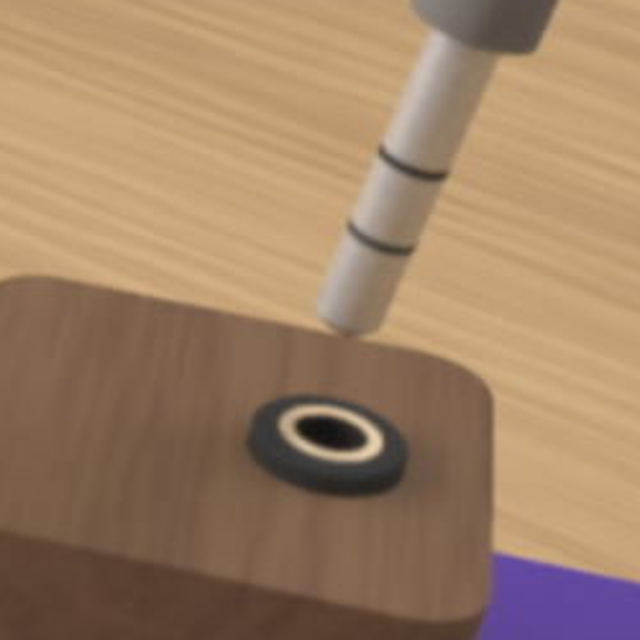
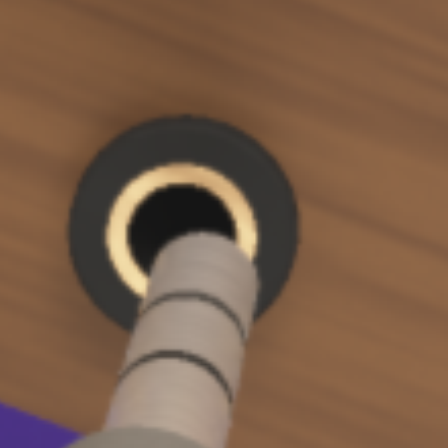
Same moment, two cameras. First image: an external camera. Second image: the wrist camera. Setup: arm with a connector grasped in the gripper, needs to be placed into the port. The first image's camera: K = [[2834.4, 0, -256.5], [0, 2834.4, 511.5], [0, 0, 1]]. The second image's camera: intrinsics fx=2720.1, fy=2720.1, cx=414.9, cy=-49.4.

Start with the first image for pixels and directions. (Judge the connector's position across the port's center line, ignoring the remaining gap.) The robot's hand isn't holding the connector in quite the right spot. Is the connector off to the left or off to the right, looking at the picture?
It's off to the left.
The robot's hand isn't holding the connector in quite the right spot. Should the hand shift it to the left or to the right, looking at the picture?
It should shift it to the right.
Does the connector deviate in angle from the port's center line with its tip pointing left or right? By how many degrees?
Left, 8 degrees
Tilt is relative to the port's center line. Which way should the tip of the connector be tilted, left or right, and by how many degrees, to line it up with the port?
Right, 8 degrees
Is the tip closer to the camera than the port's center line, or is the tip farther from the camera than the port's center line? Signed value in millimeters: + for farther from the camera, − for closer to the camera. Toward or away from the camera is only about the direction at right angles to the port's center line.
2
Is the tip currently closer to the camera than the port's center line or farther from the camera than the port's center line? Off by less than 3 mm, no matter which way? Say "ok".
ok
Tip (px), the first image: [343, 323]
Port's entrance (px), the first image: [330, 433]
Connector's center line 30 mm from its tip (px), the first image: [473, 23]
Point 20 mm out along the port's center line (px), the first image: [381, 238]
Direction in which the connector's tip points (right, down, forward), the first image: [-0.25, 0.81, 0.53]
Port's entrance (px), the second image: [182, 236]
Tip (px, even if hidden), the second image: [206, 275]
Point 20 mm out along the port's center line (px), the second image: [153, 332]
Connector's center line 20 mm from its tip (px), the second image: [165, 435]
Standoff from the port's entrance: 10 mm
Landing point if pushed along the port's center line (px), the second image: [217, 230]
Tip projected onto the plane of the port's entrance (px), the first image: [318, 420]
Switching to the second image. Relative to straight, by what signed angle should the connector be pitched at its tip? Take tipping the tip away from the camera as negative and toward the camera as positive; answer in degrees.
-8°
